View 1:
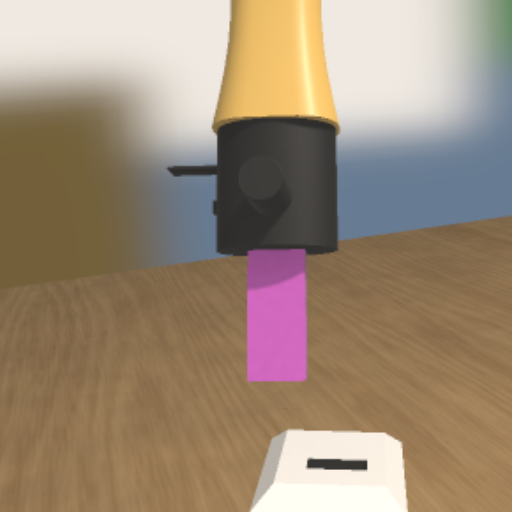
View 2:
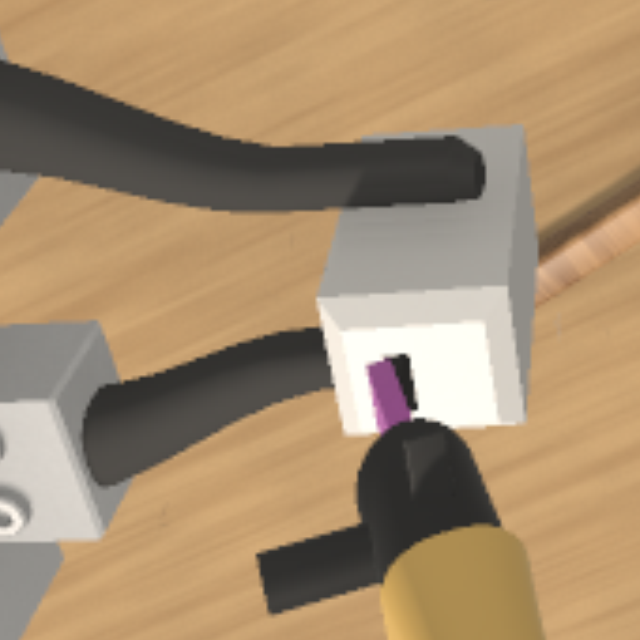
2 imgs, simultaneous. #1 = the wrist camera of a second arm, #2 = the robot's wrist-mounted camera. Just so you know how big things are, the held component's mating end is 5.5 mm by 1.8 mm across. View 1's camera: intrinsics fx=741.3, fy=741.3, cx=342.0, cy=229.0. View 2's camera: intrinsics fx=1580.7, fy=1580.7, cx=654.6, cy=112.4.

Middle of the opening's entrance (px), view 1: (337, 464)
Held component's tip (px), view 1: (277, 381)
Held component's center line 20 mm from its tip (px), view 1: (276, 174)
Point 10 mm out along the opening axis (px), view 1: (338, 363)
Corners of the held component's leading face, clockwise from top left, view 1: (247, 381), (250, 381), (307, 380), (305, 380)
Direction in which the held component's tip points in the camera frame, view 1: [0.02, 0.99, -0.17]
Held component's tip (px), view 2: (382, 390)
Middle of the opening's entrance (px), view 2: (400, 383)
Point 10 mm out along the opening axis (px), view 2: (385, 469)
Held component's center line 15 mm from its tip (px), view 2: (427, 516)
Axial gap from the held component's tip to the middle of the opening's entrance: 8.0 mm
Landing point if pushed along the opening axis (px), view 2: (395, 325)
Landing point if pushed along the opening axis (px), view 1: (277, 460)
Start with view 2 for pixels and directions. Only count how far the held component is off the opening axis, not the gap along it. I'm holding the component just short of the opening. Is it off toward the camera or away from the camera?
It's off toward the camera.
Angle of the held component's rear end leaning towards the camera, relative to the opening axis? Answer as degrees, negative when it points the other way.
8
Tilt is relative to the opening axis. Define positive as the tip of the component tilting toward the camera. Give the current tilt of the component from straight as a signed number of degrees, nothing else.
-8
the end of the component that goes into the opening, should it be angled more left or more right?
right
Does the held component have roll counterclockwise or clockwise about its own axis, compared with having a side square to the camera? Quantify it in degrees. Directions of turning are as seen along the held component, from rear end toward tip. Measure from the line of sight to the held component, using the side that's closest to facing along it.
8° clockwise
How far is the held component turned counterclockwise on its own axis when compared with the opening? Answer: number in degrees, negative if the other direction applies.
0
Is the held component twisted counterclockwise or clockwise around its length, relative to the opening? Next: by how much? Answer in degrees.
0°
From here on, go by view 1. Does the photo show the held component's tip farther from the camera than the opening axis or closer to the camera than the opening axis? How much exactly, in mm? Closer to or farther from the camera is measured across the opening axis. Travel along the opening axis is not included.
0.9 mm farther
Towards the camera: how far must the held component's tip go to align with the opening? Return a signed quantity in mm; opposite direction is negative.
0.9
